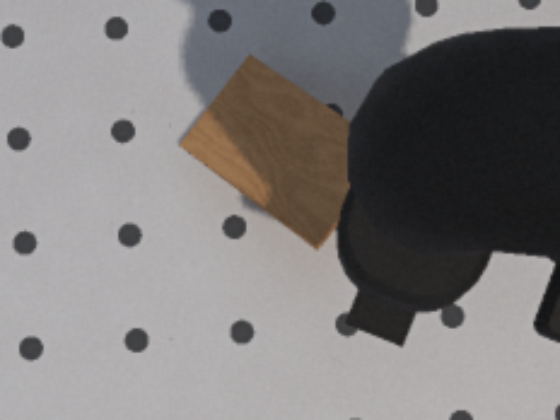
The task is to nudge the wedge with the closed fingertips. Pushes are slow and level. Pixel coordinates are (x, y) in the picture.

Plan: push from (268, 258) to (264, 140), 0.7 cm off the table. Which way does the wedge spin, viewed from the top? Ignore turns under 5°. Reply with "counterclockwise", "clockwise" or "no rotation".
clockwise

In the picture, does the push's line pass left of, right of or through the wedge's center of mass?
Left of it

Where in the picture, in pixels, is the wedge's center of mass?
(302, 164)

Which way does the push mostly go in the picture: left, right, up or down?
up
